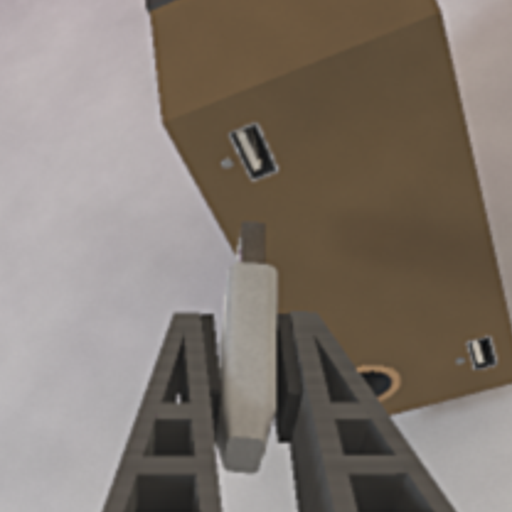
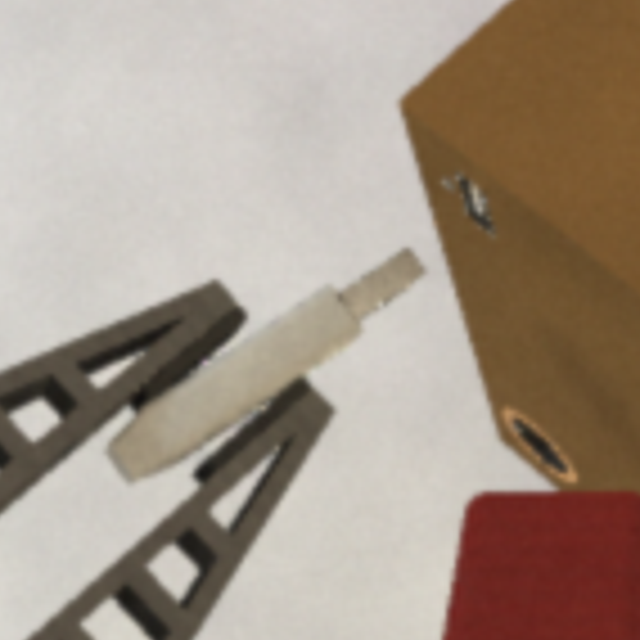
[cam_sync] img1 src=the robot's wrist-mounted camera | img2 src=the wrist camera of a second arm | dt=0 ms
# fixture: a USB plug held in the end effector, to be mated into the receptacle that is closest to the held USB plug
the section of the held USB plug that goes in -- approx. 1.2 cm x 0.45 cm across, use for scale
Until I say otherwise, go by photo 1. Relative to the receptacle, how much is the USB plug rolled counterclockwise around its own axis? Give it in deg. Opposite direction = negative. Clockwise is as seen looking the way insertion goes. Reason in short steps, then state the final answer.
Across its tip, its midline runs from (238,243) to (262,245)
Matched to the receptacle, that would run from (239,247) to (261,241)
So it's rolled about 25° clockwise
Final answer: -25
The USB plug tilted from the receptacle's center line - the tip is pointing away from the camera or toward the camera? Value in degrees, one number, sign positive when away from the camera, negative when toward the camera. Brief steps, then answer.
If it were straight, the USB plug would be seen about 48° from end-on
It's seen about 43° from end-on
Its tail end leans 48 - 43 = 5° toward the camera, so its tip points away from the camera
Final answer: +5
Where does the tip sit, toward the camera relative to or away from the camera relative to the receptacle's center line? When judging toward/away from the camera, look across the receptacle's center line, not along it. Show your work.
Photo 1: tip at (250,244), receptacle at (254,152)
Photo 2: tip at (409,267), receptacle at (476,204)
Let g be the gap along the axis, d the offset away from photo 1's camera, and s the offset to the right in photo 1
s ≈ -3.7 mm
In photo 1 it looks 16.5 mm out along the axis: 0.67 g + 0.74 d + 0.01 s = 16.5
In photo 2 it looks 12.8 mm out along the axis: 0.96 g + 0.26 d - 0.07 s = 12.8
Solving: g = 9.3 mm, d = 13.9 mm
Final answer: away
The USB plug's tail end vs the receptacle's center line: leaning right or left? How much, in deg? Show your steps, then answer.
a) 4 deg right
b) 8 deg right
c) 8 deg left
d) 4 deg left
Tip at (250,244)
30 mm back along its center line: (246,368)
If it were straight, that would be at (273,374)
The difference has a component of 25.1 px left
At about 6.03 px/mm, that's 25.1 / 6.03 = 4.2 mm
Its tail end leans asin(4.2 / 30) = 8° that way, so its tip points right
Final answer: c
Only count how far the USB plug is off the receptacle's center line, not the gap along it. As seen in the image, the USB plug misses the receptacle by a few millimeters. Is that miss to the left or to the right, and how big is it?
To the left, 3.7 mm
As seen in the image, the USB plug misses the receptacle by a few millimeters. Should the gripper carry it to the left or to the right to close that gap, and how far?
To the right, 3.7 mm
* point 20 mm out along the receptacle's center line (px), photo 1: (269,231)
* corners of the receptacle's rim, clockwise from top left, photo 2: (457,172), (483,192), (494,236), (469,216)
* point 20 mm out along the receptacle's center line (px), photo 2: (370,304)
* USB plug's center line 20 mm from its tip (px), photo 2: (292,347)
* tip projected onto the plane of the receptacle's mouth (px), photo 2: (456,223)
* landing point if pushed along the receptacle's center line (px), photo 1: (244,209)
